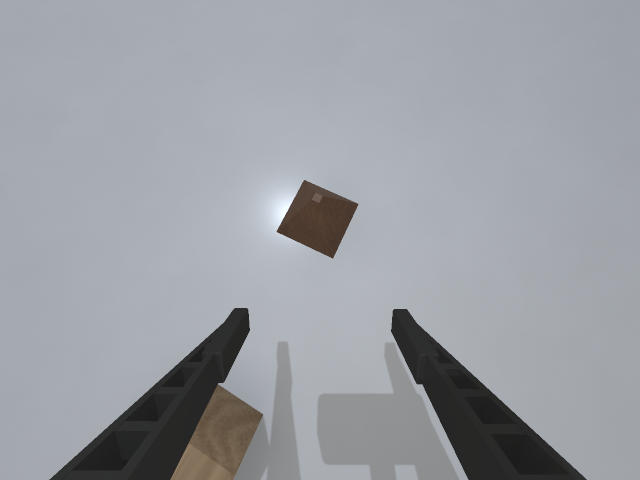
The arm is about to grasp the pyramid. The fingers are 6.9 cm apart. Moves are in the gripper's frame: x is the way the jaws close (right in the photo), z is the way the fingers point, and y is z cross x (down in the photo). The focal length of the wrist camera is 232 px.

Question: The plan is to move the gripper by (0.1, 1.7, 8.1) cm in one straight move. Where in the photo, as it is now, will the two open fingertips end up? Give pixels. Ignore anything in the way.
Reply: (280, 284) and (362, 284)

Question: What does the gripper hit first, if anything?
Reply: The table

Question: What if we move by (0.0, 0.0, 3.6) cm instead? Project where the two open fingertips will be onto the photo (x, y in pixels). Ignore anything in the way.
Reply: (266, 288) and (374, 288)

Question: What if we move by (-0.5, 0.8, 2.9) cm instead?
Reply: (255, 305) and (368, 306)

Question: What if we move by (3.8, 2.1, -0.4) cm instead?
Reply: (327, 363) and (468, 364)

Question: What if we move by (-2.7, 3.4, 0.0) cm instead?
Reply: (202, 378) and (335, 379)

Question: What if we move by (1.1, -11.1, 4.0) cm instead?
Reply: (279, 98) and (405, 98)

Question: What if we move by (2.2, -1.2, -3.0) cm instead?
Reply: (283, 337) and (482, 338)

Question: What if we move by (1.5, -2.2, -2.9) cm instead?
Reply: (264, 308) and (465, 310)

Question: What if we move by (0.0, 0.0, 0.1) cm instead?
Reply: (250, 318) and (390, 319)
